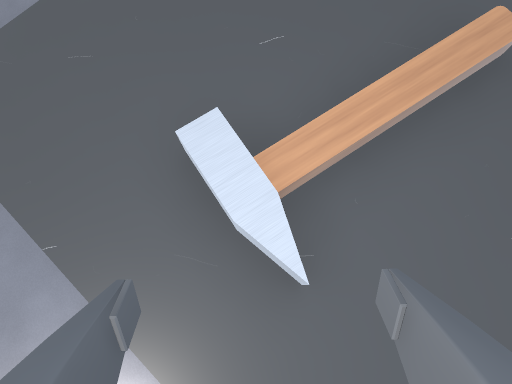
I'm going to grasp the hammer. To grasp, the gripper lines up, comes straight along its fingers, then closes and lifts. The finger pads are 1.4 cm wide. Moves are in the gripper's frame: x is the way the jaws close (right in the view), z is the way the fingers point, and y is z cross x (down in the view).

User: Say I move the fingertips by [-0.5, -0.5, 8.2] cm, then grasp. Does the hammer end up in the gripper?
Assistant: No.

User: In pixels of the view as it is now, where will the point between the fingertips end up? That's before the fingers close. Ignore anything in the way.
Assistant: [242, 167]

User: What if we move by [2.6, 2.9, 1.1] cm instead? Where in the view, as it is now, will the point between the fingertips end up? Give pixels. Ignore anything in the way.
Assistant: [327, 321]

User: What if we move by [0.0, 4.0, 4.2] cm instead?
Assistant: [258, 287]

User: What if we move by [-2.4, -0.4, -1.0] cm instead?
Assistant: [170, 310]

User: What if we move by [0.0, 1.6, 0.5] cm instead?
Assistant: [258, 313]
